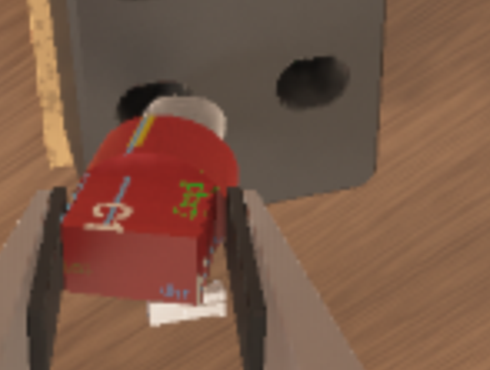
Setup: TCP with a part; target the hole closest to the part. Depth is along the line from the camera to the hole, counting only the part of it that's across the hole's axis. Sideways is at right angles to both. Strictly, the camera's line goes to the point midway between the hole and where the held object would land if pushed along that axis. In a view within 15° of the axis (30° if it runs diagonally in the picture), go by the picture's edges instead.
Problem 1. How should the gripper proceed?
Tilt the part's back end 20° right and 15° away from the camera, pivoting on its tip. Twist it 3° counterclockwise, as seen from its back end. Move the part 4.3 mm left and 1.9 mm away from the camera. Then slide it straight in.
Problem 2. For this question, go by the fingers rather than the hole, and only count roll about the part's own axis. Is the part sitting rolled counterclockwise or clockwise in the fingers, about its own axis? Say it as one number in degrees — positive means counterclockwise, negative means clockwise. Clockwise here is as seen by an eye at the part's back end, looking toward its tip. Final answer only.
1
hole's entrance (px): (155, 109)
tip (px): (185, 122)
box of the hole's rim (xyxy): [117, 82, 192, 135]
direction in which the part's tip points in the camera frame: [0.19, -0.35, 0.92]
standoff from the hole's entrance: 14.5 mm
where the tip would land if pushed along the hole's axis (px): (168, 93)
